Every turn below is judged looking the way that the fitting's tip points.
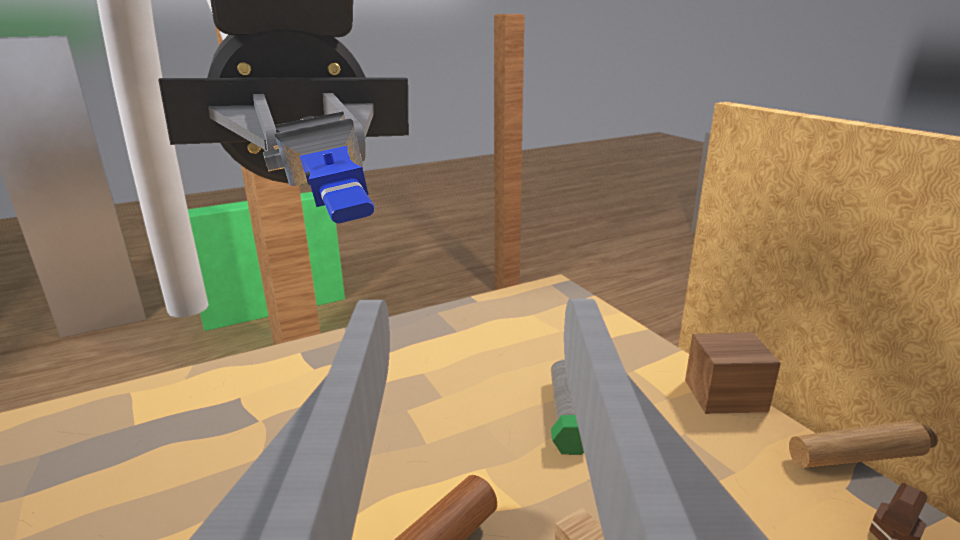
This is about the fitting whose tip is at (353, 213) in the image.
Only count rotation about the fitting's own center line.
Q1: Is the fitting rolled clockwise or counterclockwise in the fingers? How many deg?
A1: 10° clockwise

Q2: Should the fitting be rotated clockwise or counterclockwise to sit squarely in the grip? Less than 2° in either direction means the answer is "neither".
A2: counterclockwise
